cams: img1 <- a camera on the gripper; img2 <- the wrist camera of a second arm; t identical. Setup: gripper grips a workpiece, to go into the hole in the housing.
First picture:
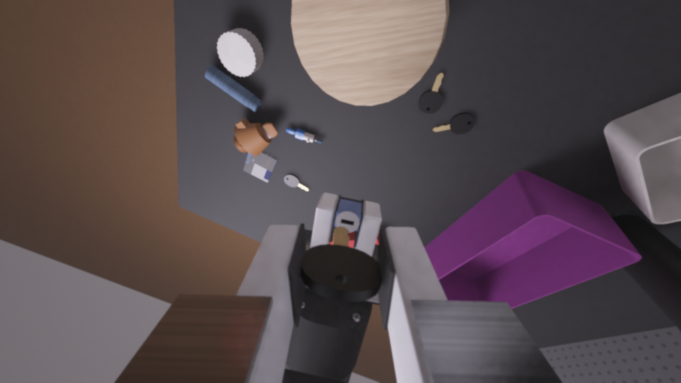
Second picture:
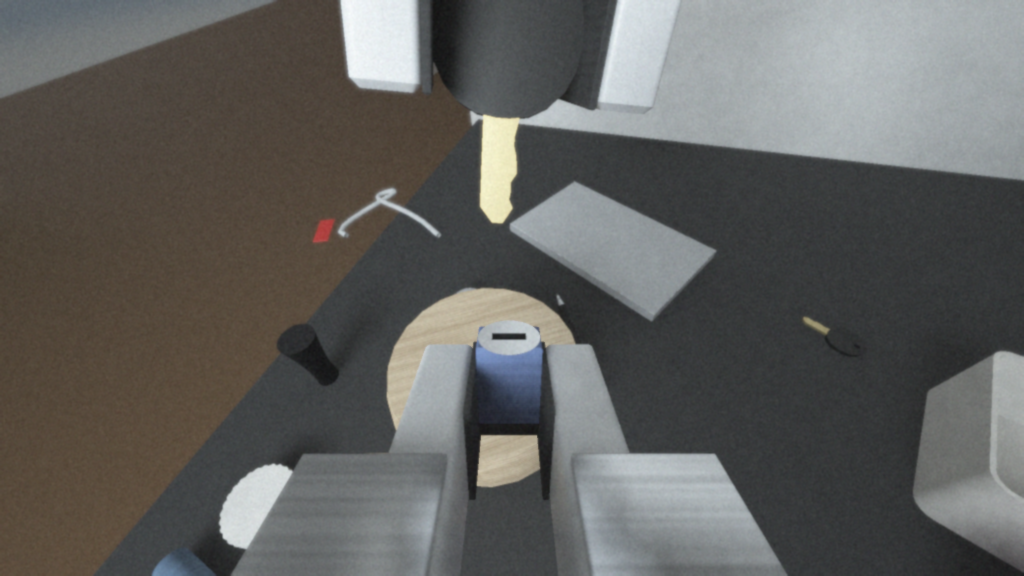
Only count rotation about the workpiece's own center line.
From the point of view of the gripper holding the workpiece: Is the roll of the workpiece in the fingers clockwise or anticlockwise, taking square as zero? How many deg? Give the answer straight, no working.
Clockwise, 9°

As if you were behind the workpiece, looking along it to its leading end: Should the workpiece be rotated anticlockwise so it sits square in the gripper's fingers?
Yes
